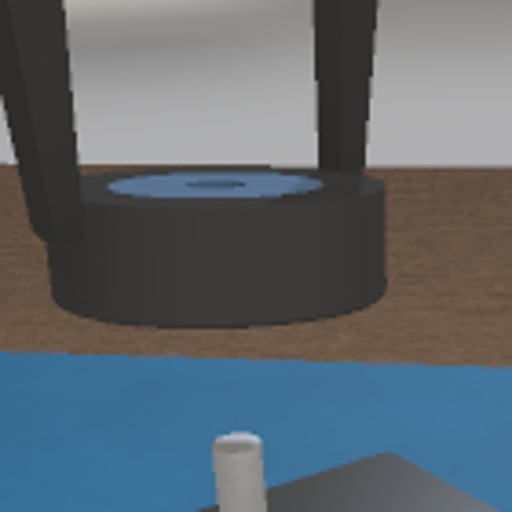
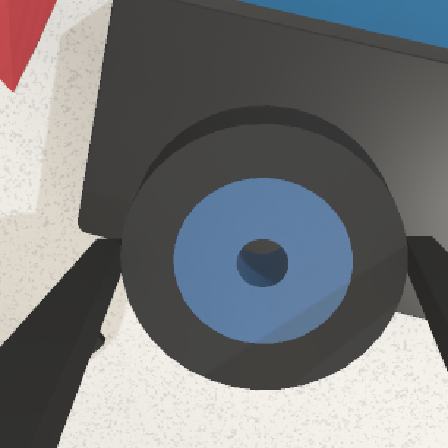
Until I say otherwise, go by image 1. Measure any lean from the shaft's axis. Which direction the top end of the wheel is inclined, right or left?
It is inclined to the right.
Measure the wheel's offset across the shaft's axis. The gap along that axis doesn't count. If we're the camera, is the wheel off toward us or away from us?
away from us
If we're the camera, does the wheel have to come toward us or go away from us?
toward us
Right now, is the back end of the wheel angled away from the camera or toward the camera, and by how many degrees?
Away from the camera, 6 degrees
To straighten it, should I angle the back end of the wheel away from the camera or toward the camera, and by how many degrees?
Toward the camera, 6 degrees
